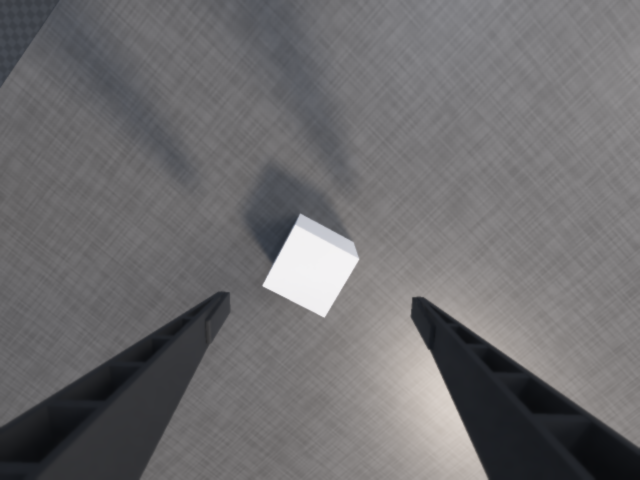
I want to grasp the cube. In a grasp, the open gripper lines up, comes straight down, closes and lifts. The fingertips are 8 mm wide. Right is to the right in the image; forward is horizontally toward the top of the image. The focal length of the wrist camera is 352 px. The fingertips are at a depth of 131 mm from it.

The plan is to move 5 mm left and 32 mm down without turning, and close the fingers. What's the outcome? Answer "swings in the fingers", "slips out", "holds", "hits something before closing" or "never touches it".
holds

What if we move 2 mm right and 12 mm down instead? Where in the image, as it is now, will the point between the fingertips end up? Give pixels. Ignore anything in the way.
[324, 291]

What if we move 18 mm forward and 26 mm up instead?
[319, 282]

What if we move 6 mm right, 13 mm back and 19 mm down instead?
[335, 315]
